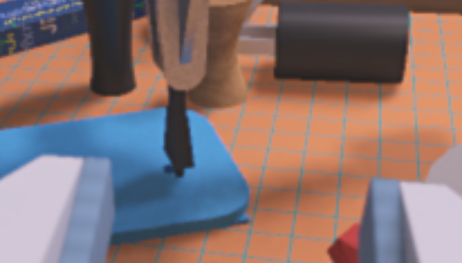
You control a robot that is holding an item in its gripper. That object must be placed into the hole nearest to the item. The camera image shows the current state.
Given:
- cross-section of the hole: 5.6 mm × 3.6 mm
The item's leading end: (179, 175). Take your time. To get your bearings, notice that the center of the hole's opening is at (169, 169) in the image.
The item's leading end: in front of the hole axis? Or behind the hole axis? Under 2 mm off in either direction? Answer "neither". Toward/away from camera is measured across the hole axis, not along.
in front
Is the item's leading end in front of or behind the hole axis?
in front
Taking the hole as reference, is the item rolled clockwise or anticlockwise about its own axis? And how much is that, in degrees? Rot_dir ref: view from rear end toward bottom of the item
Unclear from this view: probably between 50.0° clockwise and 8.0° anticlockwise. I'd look again from closer, or from another side.
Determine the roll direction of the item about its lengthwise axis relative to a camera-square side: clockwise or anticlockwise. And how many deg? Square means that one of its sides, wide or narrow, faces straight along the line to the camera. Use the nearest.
Hard to tell from this view: probably between 4.0° clockwise and 54.0° anticlockwise. I'd look again from closer, or from another side.
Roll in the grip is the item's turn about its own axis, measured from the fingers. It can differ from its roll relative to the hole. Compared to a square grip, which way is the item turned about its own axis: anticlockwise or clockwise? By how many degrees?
Unclear from this view: somewhere between 8.0° clockwise and 50.0° anticlockwise. I'd look again from closer, or from another side.
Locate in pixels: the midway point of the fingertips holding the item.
(178, 78)
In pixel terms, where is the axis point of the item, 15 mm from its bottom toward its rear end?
(177, 131)
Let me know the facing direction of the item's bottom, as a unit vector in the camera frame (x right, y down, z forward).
[0.06, 0.88, 0.47]
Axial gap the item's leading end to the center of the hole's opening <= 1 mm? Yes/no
yes
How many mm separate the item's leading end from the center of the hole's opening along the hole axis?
1 mm
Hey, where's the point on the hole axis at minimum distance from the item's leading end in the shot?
(169, 166)
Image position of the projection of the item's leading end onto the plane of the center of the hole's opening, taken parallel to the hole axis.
(179, 177)
